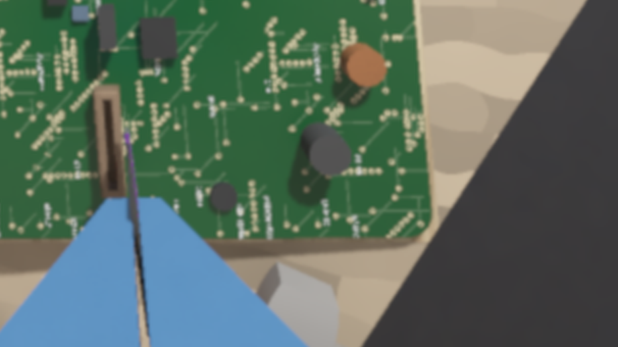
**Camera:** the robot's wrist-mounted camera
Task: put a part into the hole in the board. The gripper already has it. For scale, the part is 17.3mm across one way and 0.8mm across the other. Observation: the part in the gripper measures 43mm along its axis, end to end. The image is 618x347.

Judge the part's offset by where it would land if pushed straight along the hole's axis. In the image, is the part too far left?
No
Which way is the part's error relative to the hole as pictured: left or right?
Right
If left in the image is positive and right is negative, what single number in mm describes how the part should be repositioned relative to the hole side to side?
+4.2 mm
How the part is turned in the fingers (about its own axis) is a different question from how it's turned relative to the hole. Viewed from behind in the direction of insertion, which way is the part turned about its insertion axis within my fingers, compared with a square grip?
Anticlockwise
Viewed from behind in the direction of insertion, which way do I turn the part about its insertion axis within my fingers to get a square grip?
Clockwise
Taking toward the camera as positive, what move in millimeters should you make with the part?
3.6 mm
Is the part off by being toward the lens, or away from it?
Away from the lens, 3.6 mm.
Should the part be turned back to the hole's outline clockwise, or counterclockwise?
clockwise
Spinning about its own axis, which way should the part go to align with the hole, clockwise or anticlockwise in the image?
It should go clockwise.
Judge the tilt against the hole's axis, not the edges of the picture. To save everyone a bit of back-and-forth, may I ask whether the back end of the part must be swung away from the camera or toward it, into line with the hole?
Away
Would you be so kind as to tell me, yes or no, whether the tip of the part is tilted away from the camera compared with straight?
Yes
